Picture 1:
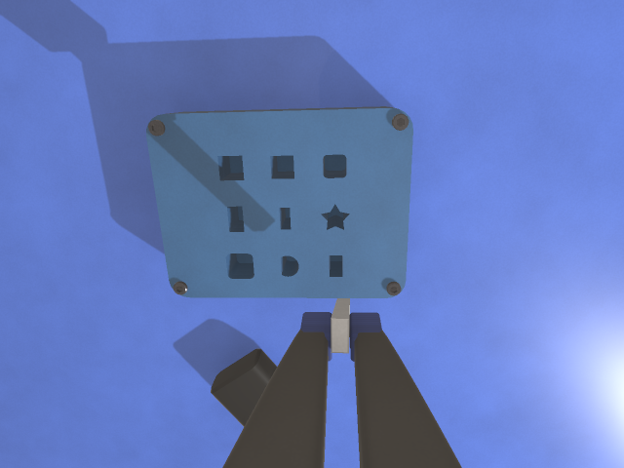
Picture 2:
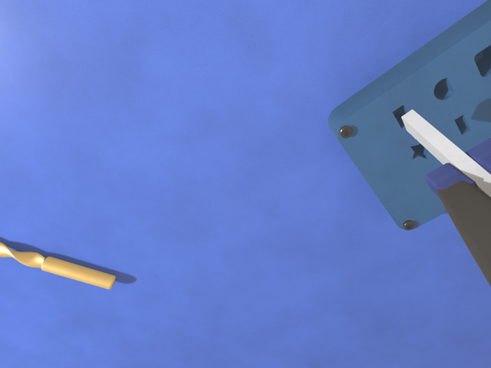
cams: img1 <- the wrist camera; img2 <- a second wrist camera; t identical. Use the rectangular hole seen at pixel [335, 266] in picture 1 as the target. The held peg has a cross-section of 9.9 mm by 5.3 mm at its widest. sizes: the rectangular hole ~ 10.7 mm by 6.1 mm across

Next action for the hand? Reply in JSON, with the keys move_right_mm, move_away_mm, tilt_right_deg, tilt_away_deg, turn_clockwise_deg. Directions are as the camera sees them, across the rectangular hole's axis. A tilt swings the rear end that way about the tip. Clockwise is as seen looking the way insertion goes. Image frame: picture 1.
{"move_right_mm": -3.4, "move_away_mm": -9.3, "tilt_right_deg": 2, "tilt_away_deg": 21, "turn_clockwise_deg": 0}
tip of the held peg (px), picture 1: (343, 310)
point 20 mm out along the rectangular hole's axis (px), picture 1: (335, 285)
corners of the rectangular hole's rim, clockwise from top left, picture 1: (329, 255), (342, 255), (342, 276), (329, 276)
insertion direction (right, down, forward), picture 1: [0.06, -0.32, 0.95]
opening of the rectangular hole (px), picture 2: (402, 116)
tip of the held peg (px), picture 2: (408, 119)
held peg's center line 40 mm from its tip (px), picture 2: (478, 181)
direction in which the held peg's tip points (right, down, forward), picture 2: [-0.24, -0.67, 0.70]
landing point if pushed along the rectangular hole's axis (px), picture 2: (388, 106)
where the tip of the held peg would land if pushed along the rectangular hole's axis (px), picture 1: (343, 284)
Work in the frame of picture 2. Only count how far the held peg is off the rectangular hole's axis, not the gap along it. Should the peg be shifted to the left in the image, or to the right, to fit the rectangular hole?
It should be shifted to the right.
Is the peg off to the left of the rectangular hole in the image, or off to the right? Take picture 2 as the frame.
It's off to the left.
